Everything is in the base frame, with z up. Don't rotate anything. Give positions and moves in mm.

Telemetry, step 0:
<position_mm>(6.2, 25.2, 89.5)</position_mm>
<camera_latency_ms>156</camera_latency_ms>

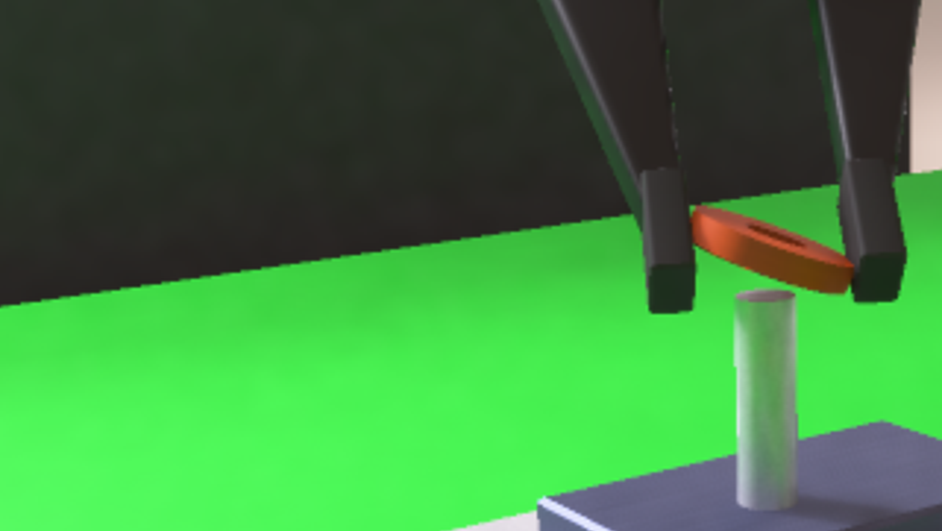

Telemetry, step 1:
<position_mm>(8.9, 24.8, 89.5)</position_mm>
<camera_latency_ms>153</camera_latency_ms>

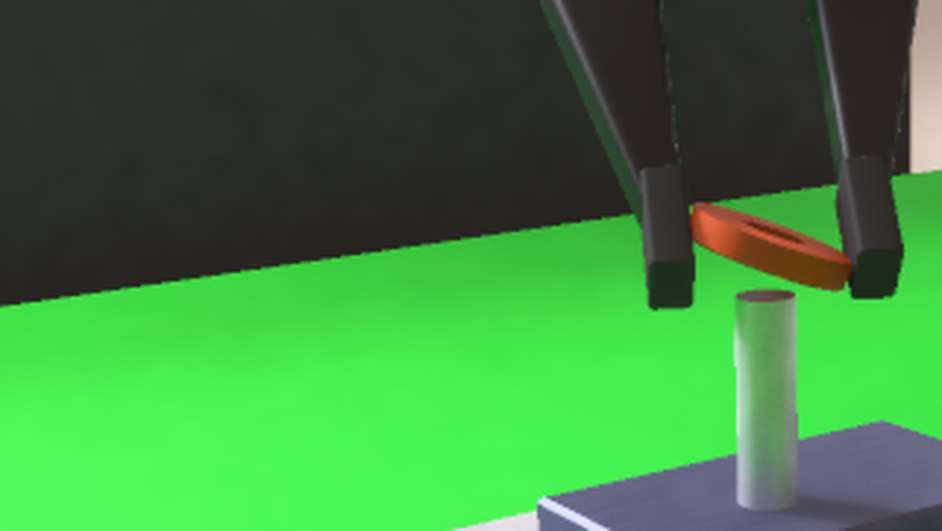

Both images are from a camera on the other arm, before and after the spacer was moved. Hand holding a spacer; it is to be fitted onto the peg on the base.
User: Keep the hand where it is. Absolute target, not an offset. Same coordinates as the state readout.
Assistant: (8.9, 24.8, 89.5)

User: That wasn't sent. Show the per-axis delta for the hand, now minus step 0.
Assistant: (2.7, -0.4, 0.0)
